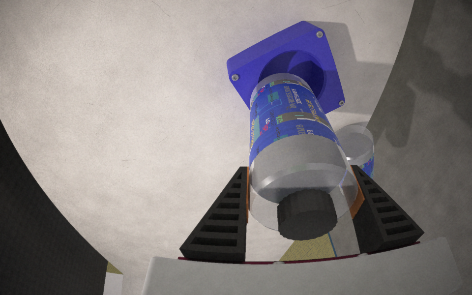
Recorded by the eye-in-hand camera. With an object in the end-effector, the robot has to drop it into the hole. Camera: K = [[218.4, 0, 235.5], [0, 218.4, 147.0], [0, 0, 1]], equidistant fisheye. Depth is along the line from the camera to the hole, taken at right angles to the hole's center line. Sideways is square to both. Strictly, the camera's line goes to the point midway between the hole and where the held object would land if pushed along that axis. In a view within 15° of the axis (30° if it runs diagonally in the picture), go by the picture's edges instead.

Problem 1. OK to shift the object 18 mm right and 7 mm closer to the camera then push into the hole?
Not yet. Swing the object's rear end 6 degrees right and 8 degrees farther from the camera, pivoting on its leading end. Then make that move, and guide it straight in.

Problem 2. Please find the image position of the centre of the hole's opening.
[293, 84]

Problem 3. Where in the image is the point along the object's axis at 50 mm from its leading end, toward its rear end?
[289, 133]

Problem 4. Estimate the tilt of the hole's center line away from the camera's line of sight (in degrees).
32 degrees

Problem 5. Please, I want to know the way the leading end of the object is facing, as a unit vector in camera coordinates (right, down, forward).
[0.06, -0.63, 0.78]

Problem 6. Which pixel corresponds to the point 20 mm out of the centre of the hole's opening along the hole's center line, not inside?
[301, 95]

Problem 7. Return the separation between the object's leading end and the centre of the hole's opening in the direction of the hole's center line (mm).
5 mm

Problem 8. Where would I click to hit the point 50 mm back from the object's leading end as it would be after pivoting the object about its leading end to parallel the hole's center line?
[299, 136]

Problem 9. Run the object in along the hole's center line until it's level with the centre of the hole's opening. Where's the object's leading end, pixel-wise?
[280, 99]

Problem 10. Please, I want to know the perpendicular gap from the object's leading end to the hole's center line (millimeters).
19 mm
